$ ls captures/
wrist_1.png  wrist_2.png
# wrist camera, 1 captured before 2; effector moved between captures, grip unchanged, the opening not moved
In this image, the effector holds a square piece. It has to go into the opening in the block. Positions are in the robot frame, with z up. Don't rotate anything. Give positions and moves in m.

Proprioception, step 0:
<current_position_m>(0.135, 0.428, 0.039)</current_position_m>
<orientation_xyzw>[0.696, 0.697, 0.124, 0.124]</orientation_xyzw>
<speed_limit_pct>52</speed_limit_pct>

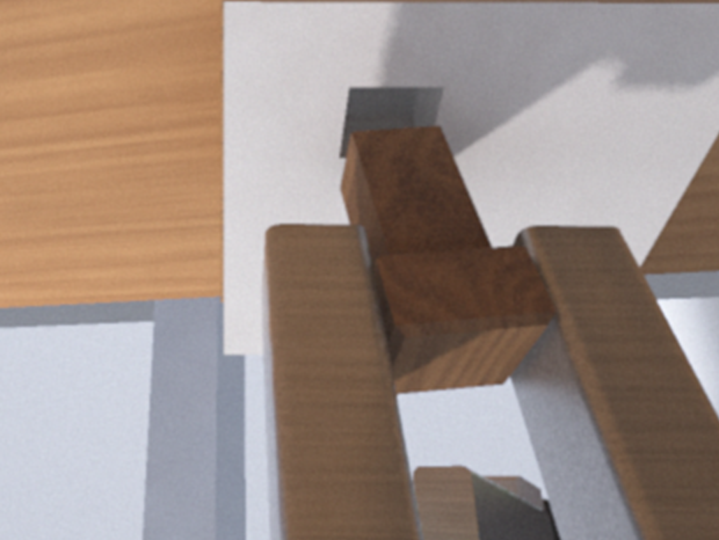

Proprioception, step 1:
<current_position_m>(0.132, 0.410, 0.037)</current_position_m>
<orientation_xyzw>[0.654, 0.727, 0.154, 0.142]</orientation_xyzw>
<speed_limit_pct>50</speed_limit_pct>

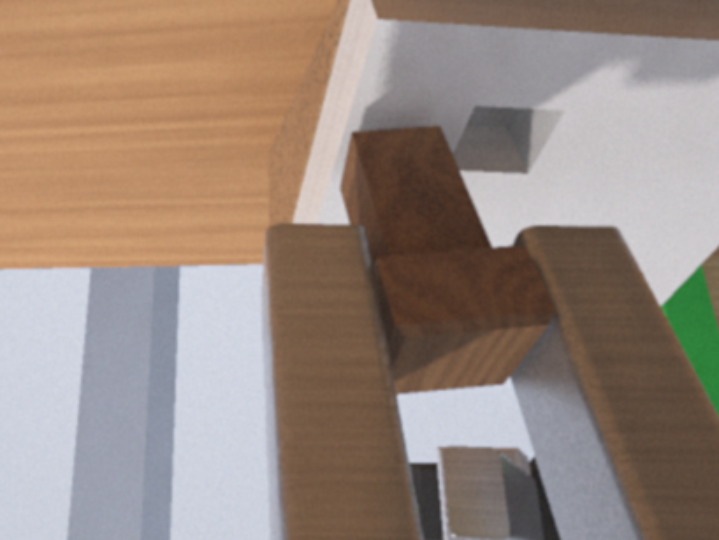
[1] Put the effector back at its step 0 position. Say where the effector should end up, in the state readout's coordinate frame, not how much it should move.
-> (0.135, 0.428, 0.039)
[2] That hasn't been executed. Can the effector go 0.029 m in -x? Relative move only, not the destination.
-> (-0.029, 0.000, 0.000)
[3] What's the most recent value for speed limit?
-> 50%
